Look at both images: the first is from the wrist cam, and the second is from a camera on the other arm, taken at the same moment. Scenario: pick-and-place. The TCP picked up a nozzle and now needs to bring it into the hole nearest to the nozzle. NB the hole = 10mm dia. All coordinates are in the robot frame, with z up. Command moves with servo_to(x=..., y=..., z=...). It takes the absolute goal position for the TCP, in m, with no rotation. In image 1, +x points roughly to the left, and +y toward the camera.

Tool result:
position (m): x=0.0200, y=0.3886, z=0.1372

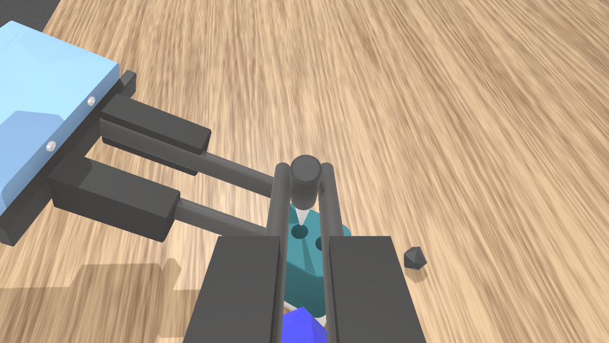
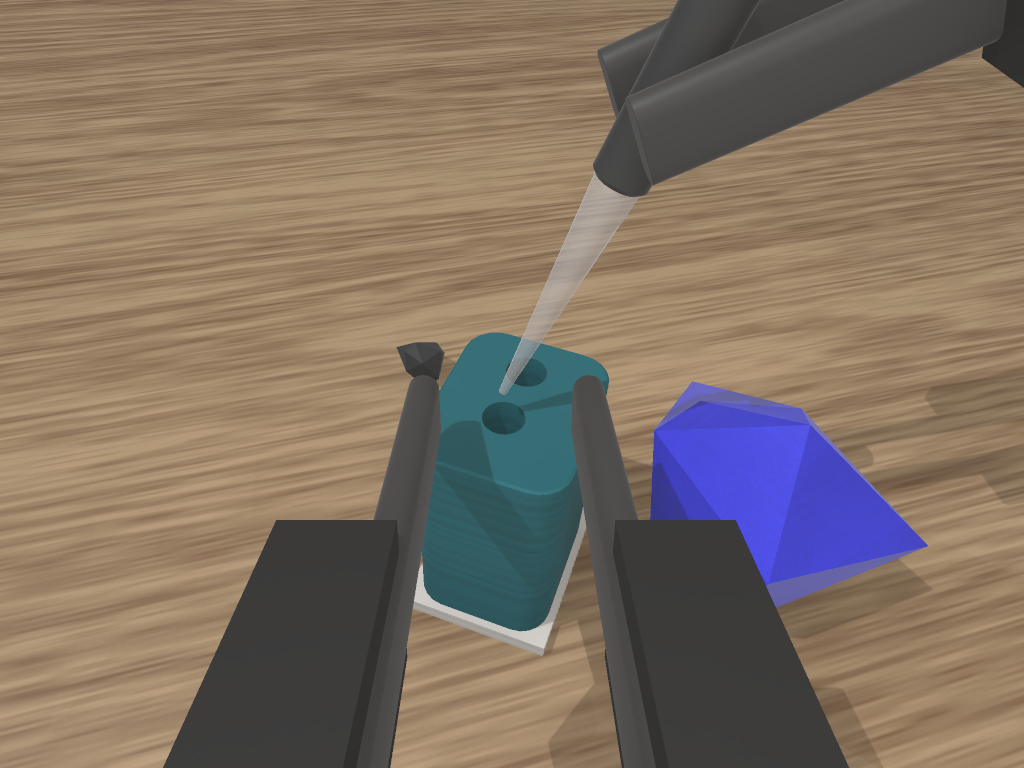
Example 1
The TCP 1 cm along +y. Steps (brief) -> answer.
Now at x=0.0200, y=0.3886, z=0.1372
Move by x=0.0000, y=0.0100, z=0.0000
x: 0.0200 + 0.0000 = 0.0200
y: 0.3886 + 0.0100 = 0.3986
z: 0.1372 + 0.0000 = 0.1372
Answer: servo_to(x=0.0200, y=0.3986, z=0.1372)

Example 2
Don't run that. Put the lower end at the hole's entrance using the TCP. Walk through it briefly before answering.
Now at x=0.0200, y=0.3886, z=0.1372
Move by x=0.0010, y=0.0004, z=-0.0075
x: 0.0200 + 0.0010 = 0.0210
y: 0.3886 + 0.0004 = 0.3890
z: 0.1372 - 0.0075 = 0.1297
Answer: servo_to(x=0.0210, y=0.3890, z=0.1297)
